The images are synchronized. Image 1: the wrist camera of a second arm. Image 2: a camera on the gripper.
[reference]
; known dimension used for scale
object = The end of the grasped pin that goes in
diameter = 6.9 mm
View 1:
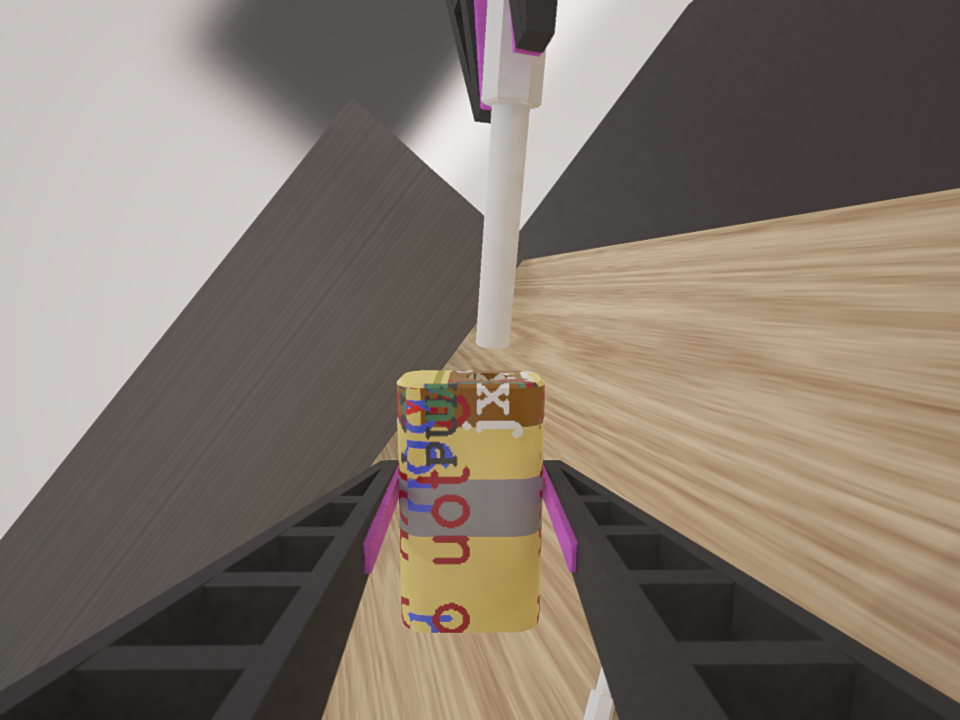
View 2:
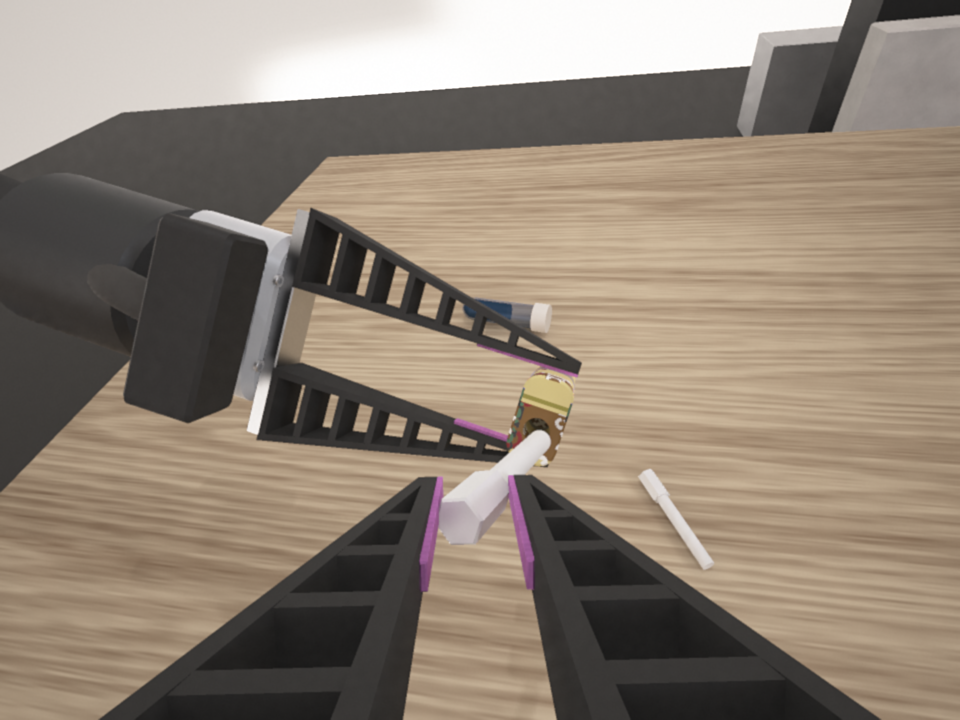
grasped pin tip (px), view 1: [492, 344]
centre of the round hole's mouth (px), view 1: [487, 376]
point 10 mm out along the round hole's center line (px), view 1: [487, 328]
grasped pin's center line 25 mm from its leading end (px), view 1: [502, 220]
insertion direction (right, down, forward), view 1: [0.00, 0.99, 0.14]
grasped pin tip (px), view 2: [539, 441]
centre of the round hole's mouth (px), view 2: [536, 430]
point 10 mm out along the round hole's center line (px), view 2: [533, 438]
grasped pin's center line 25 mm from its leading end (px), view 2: [516, 464]
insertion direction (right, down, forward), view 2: [0.20, -0.09, 0.98]
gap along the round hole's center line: 6.5 mm
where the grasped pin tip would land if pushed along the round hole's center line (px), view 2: [541, 436]
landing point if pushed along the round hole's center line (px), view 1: [492, 374]
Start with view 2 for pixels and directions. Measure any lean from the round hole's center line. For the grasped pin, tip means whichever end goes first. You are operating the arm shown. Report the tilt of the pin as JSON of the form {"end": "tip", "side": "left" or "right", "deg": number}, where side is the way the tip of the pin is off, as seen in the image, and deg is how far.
{"end": "tip", "side": "right", "deg": 10}
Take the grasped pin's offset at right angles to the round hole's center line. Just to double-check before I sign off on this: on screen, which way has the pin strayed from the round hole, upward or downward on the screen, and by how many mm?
Downward, 1.7 mm
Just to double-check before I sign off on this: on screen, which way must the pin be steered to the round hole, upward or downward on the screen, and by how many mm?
Upward, 1.7 mm
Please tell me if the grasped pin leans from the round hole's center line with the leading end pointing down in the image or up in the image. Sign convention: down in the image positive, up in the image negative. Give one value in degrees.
-1
